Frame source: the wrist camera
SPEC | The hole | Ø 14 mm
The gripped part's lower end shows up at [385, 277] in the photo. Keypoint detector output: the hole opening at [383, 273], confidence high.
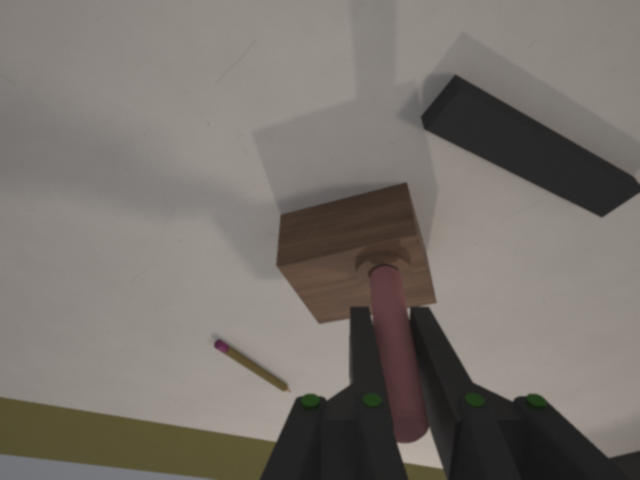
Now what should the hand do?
Swing the gripped part's back end 22 degrees away from the camera, pivoting on its leading end. Shift the gripped part 0.6 mm left and 2.4 mm away from the camera. Then guide it straight in.
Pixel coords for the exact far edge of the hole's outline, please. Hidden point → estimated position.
[384, 282]
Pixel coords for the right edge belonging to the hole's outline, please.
[398, 271]
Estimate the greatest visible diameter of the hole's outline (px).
31
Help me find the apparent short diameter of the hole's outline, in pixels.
18
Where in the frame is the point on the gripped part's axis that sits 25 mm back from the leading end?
[389, 312]
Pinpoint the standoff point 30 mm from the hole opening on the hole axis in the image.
[390, 333]
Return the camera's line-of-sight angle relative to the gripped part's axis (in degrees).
33
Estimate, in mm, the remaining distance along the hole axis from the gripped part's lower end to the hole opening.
4.0 mm
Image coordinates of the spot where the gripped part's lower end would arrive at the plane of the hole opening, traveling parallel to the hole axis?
[384, 270]
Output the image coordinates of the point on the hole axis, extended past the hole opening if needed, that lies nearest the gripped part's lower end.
[384, 280]
